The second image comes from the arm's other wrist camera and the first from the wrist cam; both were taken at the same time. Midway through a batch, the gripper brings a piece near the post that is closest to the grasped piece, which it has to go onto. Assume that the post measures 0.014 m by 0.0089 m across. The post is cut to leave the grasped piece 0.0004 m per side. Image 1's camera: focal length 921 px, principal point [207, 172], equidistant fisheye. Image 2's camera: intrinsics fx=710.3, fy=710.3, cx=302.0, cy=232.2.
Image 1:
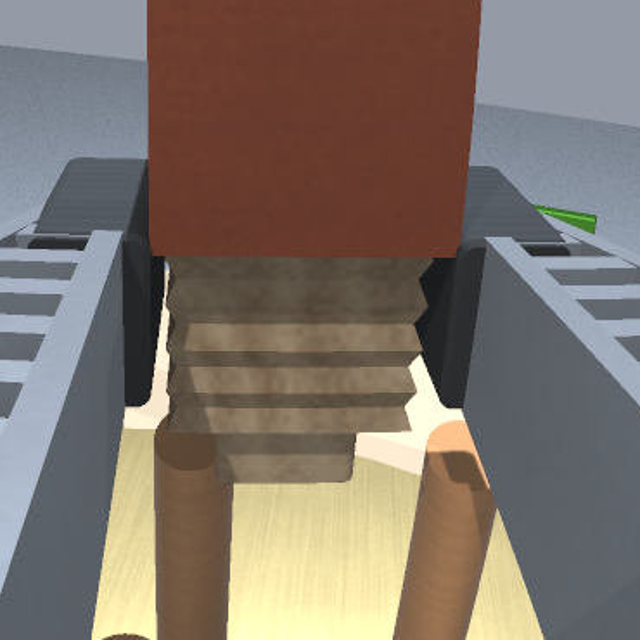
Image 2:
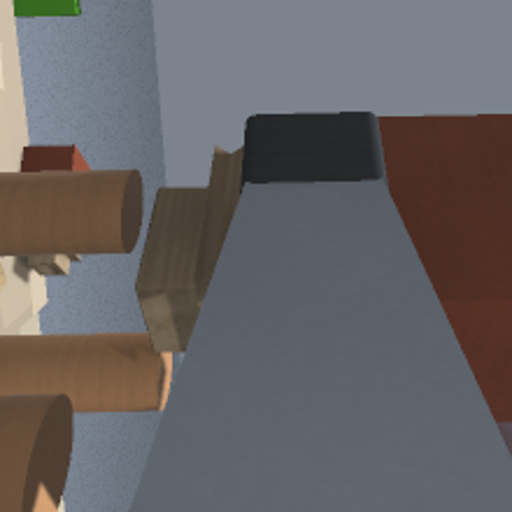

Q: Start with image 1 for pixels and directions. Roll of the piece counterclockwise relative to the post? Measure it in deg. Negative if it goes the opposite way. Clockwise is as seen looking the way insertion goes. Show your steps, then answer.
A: Across its leading end, its midline runs from [215, 432] to [342, 431]
Matched to the post, that would run from [216, 427] to [342, 436]
So it's rolled about 8° counterclockwise
Final answer: +8

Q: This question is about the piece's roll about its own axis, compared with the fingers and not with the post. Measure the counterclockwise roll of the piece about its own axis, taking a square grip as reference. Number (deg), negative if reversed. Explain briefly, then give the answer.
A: Across its leading end, its midline runs from [215, 432] to [342, 431]
Square in the fingers, that would run from [215, 432] to [342, 431]
So it's rolled about 0°
Final answer: 0

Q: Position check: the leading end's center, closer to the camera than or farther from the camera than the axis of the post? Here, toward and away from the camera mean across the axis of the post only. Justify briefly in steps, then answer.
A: Image 1: leading end at [279, 432], post at [195, 434]
Image 2: leading end at [155, 268], post at [132, 210]
Let g be the gap along the axis, d the offset away from image 1's camera, and s the offset to the right in image 1
s ≈ 9.1 mm
In image 1 it looks 0.3 mm out along the axis: 0.84 g + 0.55 d - 0.03 s = 0.3
In image 2 it looks 8.0 mm across the axis (down is positive): -0.64 d + 0.77 s = 8.0
Solving: g = 1.7 mm, d = -1.6 mm
Final answer: Closer

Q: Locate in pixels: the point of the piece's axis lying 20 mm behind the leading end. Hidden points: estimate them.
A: [287, 263]

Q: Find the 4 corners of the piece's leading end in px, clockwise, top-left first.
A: [215, 386], [332, 387], [353, 484], [215, 484]

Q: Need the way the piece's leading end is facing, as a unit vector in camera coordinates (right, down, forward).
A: [-0.01, 0.95, 0.31]

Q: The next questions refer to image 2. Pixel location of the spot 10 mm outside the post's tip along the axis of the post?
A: [210, 208]

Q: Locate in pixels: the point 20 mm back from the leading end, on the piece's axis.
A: [303, 266]

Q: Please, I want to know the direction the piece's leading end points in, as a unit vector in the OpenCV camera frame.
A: [-1.00, 0.02, 0.03]

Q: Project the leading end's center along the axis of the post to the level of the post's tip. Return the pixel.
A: [143, 268]

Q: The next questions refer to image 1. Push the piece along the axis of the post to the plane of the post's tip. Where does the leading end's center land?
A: [278, 445]
